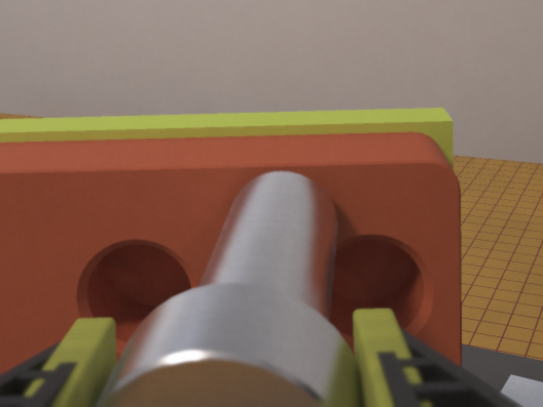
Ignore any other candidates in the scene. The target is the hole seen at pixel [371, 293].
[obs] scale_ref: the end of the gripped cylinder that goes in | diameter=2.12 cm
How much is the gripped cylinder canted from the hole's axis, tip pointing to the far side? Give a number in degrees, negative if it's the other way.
-2
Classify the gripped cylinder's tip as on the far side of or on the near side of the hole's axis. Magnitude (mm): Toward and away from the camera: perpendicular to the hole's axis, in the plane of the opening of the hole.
near side, 17.0 mm
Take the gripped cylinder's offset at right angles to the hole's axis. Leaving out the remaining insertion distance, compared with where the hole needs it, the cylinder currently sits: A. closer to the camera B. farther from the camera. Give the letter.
A
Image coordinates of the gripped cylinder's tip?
(283, 223)
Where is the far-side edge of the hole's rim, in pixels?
(375, 344)
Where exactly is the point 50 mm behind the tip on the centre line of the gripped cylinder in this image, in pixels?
(248, 366)
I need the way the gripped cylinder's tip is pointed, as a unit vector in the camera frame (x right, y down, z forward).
[0.11, -0.17, 0.98]
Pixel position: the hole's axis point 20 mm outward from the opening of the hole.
(380, 343)
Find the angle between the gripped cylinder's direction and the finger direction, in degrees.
12°
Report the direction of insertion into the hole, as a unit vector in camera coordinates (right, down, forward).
[0.03, -0.12, 0.99]
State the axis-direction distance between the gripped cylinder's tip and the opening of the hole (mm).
2.7 mm
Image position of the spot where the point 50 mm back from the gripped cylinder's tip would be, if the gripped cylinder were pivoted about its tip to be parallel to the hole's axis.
(276, 353)
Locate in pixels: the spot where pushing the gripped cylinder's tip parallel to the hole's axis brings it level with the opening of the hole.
(283, 218)
